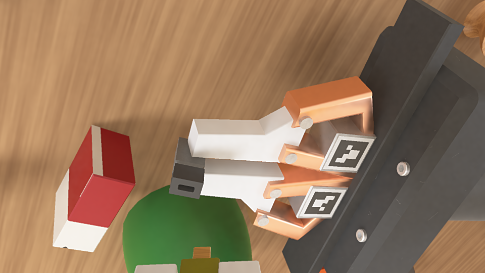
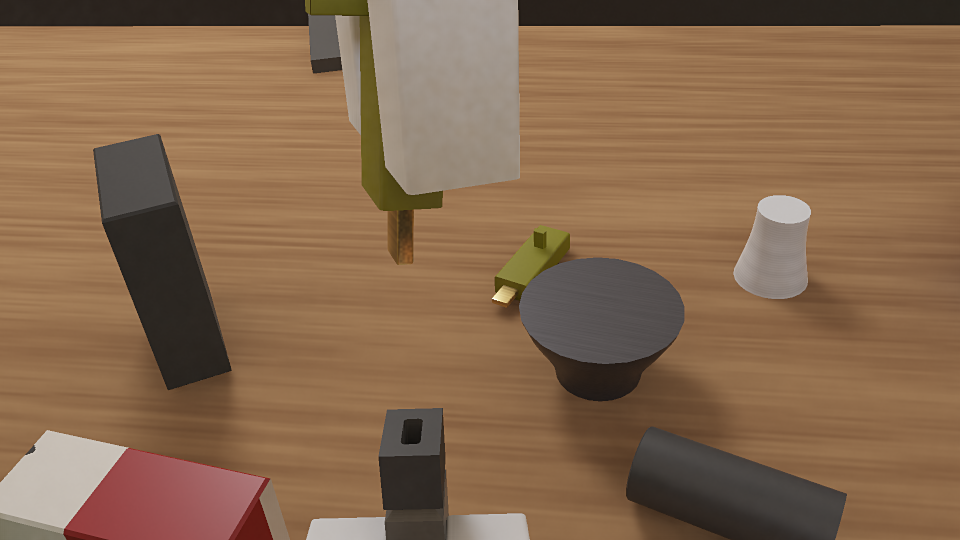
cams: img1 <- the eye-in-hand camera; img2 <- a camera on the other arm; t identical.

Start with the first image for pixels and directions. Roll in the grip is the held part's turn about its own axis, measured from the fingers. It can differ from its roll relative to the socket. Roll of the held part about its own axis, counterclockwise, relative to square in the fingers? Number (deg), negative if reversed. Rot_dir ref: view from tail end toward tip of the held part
1

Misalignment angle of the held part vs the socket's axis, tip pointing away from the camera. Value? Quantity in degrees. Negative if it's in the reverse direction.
4

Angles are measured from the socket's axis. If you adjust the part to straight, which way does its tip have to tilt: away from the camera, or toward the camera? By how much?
Toward the camera, 4 degrees

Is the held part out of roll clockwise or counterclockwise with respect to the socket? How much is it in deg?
counterclockwise, 18 degrees

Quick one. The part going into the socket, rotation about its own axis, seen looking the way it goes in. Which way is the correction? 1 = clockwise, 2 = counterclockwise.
1

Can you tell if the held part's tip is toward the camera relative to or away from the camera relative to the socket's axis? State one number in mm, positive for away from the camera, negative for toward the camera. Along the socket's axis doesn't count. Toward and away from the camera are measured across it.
0

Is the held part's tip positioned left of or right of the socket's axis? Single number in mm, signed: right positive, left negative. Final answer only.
6

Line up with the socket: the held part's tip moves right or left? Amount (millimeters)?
left, 6 mm
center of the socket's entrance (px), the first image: x=186, y=188
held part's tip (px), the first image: x=202, y=249
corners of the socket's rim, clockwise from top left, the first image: x=178, y=184, x=195, y=187, x=193, y=192, x=177, y=189
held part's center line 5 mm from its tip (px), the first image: x=201, y=262
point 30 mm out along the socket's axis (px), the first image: x=177, y=265
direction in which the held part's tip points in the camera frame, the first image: [-0.02, -0.50, 0.87]
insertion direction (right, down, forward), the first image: [-0.03, -0.56, 0.83]
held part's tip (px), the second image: x=400, y=257
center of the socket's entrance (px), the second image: x=411, y=431
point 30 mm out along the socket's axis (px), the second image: x=393, y=181
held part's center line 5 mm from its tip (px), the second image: x=400, y=208
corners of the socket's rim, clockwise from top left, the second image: x=404, y=419, x=423, y=418, x=420, y=443, x=400, y=444
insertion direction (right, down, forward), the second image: [0.03, 0.92, 0.39]
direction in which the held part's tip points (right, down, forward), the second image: [-0.04, 0.93, 0.36]
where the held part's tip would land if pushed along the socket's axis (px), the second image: x=415, y=462
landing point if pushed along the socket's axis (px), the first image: x=205, y=190
